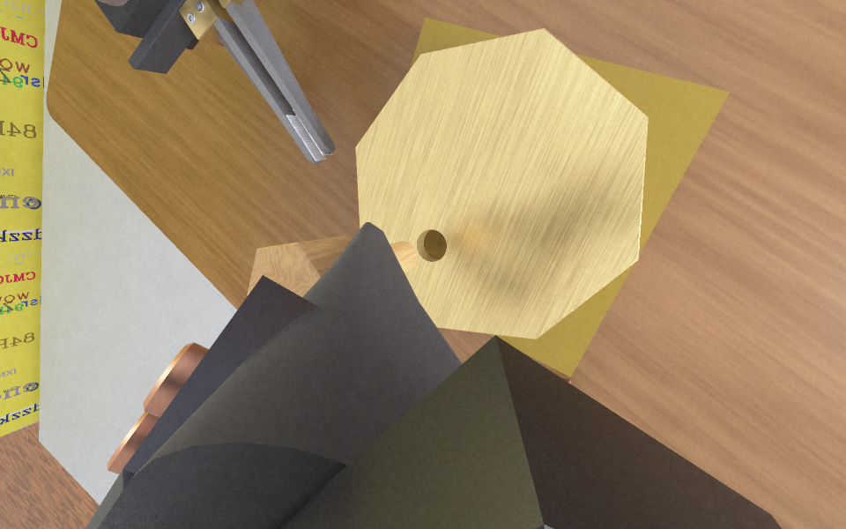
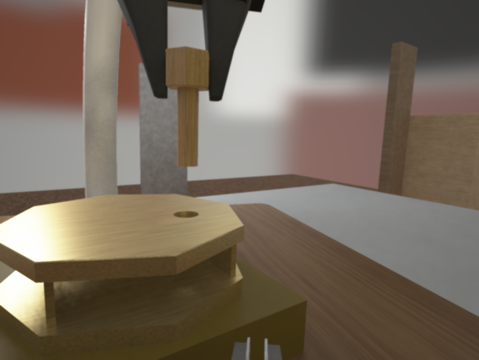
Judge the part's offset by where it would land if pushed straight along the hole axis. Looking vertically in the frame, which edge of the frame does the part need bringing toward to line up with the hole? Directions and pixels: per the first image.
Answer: The top edge
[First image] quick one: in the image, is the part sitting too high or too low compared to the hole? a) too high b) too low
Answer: b
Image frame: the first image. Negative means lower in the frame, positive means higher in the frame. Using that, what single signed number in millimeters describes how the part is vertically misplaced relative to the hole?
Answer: -1 mm
